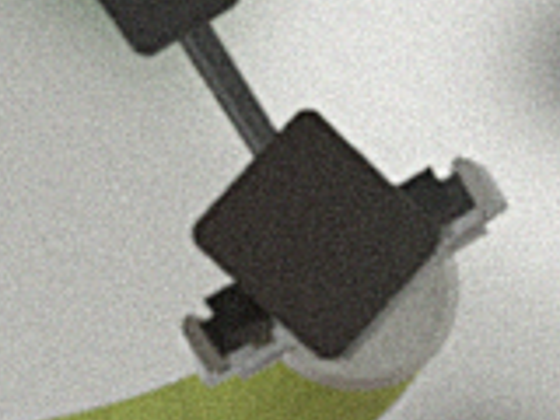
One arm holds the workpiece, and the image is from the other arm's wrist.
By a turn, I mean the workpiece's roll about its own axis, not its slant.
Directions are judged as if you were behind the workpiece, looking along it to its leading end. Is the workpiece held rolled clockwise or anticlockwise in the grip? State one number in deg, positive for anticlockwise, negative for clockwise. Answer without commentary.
-15
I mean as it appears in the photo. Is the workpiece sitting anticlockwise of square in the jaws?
Yes
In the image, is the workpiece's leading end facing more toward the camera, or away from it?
Toward
